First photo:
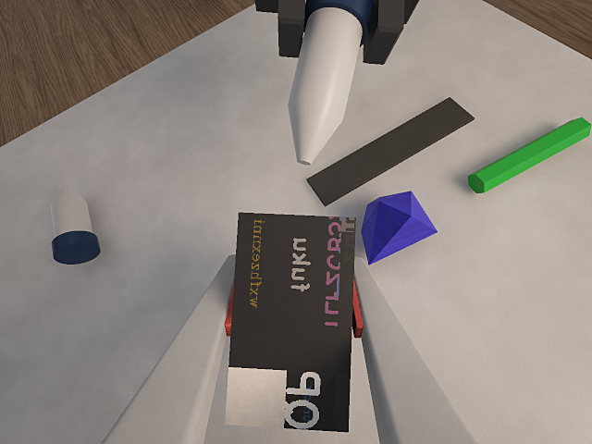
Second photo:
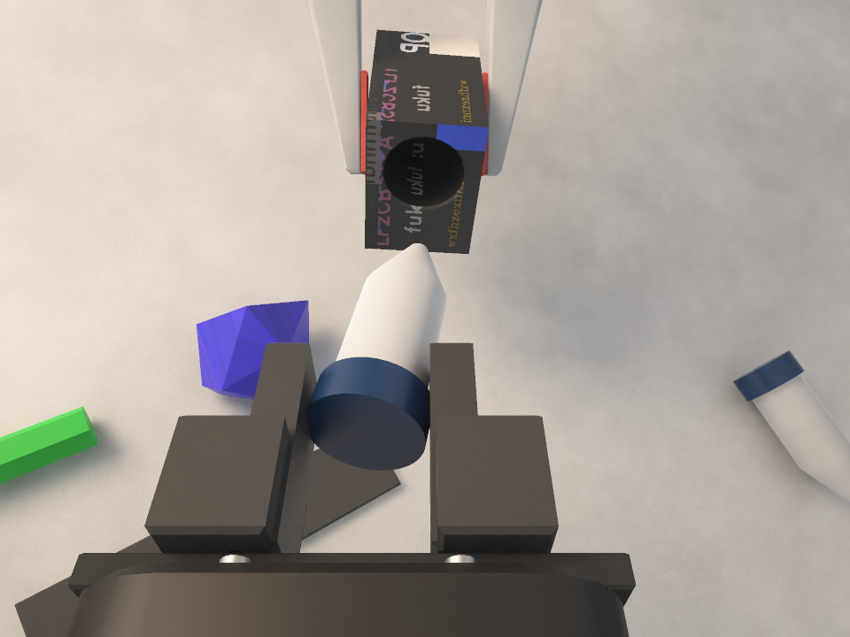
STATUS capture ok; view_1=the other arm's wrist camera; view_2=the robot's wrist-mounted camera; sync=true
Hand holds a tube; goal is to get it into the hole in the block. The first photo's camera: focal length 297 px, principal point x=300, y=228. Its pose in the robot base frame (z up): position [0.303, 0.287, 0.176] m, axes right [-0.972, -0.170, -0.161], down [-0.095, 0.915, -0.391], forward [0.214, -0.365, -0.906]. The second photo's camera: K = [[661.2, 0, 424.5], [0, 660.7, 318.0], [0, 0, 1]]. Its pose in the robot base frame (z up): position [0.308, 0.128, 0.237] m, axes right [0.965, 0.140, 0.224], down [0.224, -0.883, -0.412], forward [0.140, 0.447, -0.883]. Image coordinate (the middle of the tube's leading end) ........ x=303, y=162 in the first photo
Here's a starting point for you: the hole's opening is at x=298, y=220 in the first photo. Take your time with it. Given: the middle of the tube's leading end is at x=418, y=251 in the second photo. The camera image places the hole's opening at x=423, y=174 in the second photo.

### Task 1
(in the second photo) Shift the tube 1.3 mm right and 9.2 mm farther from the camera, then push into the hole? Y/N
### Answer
No. That move goes the wrong way. Swing the tube's rear end 10.0° right and 2.2° farther from the camera, pivoting on its tip. Move the tube 1.3 mm right and 9.2 mm closer to the camera. Then slide it straight in.
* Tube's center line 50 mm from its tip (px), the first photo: x=333, y=35
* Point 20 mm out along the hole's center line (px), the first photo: x=301, y=162
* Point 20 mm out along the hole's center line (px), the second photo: x=423, y=217
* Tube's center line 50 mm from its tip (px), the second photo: x=377, y=390
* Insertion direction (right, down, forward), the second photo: [0.00, -0.72, 0.69]
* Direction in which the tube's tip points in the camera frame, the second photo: [0.17, -0.68, 0.71]
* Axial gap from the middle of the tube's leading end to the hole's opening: 22.6 mm
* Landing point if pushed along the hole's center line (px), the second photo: x=419, y=201
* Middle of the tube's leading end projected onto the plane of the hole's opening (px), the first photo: x=300, y=223
